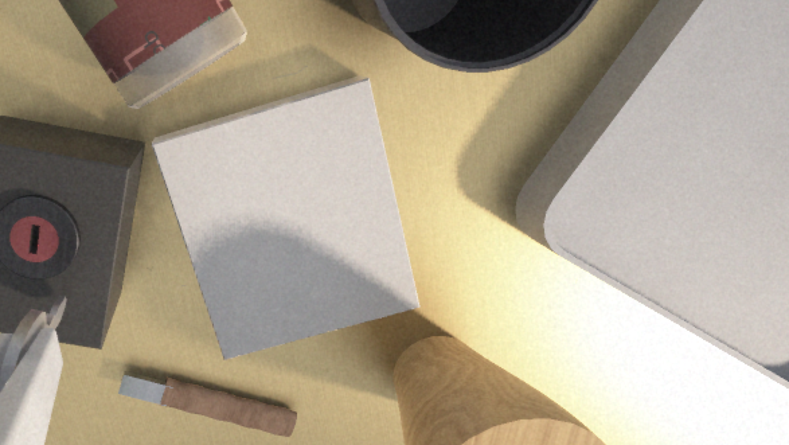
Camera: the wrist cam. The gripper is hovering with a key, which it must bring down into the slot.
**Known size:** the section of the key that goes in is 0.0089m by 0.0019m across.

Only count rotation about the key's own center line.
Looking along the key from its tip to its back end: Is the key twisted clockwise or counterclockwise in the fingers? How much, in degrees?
Counterclockwise, 21.1°
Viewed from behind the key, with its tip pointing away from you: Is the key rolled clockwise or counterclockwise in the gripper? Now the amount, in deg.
Clockwise, 21.1°
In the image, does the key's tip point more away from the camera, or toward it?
Away
